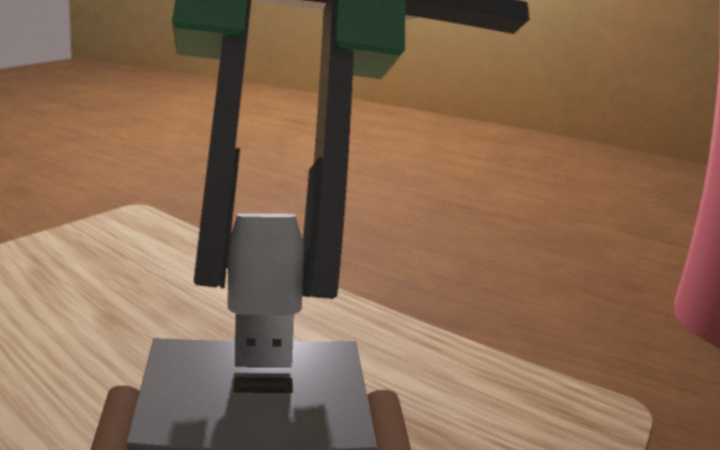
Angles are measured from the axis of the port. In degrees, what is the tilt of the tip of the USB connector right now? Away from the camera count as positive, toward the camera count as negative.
-21°

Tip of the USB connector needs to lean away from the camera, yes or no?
Yes

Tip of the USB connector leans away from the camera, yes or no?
No

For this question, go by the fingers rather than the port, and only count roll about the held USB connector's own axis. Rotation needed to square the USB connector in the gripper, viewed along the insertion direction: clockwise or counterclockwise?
Counterclockwise

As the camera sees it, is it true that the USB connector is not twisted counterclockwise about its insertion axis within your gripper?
Yes

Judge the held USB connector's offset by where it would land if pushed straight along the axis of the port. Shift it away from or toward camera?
Toward

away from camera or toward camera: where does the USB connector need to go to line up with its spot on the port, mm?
toward camera, 4 mm

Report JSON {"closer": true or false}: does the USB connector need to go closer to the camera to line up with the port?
{"closer": true}
